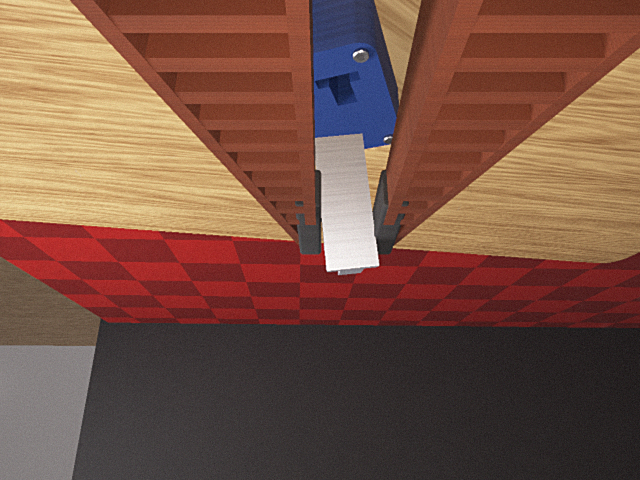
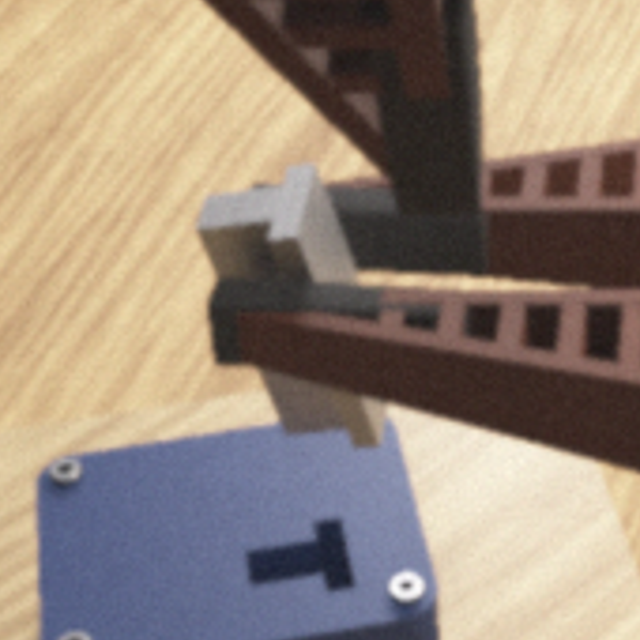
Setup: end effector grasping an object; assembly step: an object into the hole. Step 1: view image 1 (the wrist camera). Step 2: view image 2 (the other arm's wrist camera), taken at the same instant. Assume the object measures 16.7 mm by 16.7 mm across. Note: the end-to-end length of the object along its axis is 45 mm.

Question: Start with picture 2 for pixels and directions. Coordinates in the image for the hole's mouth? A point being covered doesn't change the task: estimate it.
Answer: [298, 560]
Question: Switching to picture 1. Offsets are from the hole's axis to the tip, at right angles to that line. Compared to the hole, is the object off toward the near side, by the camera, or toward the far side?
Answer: Toward the near side, 9 mm.
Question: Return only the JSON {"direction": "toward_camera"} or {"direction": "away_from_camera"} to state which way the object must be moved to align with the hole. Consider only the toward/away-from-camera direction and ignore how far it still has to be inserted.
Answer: {"direction": "away_from_camera"}
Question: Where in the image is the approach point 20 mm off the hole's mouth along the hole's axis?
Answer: [342, 132]
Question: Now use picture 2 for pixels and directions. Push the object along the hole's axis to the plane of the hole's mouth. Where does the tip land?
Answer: [349, 551]
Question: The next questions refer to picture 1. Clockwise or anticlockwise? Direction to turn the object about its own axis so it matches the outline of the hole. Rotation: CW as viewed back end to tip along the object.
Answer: anticlockwise
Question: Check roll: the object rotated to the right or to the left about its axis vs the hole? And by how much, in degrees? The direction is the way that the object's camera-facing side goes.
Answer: right, 18 degrees
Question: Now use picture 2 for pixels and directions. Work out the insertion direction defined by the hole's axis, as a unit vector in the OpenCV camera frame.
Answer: [0.00, 0.83, 0.55]
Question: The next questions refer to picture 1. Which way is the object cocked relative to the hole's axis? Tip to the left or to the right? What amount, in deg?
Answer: left, 5 degrees
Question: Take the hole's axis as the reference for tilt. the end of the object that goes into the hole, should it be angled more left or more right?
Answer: right
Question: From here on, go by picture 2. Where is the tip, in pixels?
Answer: [338, 413]
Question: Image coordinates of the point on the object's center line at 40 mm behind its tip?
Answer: [263, 230]
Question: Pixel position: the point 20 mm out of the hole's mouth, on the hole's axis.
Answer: [289, 473]
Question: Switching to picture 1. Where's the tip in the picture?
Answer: [336, 145]
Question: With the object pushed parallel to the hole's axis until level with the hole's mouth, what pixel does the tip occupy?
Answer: [335, 75]
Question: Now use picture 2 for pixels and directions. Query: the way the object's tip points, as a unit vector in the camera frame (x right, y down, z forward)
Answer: [0.22, 0.76, 0.61]
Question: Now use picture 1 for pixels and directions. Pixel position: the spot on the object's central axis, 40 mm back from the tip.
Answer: [349, 256]
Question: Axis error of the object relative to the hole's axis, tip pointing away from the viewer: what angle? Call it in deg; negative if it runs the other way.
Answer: -12
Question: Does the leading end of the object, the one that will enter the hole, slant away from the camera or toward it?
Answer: toward
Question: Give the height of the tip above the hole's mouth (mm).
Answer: 31 mm
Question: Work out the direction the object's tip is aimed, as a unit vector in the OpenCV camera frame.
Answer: [-0.10, -0.98, 0.18]
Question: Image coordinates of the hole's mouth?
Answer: [342, 90]
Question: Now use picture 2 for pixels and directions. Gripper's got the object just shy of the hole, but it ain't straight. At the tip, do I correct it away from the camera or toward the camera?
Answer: Toward
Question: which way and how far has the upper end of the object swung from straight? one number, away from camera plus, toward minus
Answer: -3°
